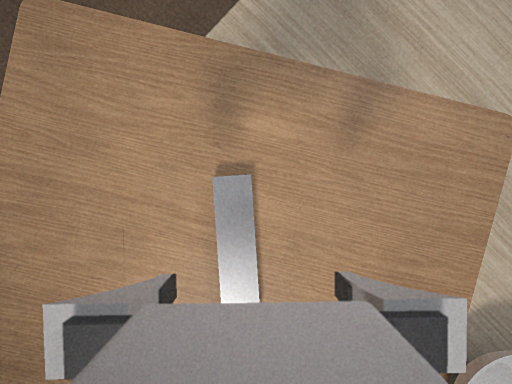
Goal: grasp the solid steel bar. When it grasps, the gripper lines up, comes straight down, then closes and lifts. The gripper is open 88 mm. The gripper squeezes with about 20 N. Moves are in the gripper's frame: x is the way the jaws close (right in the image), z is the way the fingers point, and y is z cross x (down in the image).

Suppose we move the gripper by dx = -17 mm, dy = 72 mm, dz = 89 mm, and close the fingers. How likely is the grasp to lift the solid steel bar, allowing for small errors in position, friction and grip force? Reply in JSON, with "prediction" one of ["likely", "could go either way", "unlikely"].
{"prediction": "unlikely"}

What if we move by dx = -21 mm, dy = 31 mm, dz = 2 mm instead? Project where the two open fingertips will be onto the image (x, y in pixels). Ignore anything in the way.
(142, 339) and (297, 337)

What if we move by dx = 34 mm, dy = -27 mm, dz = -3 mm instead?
(236, 238) and (397, 236)
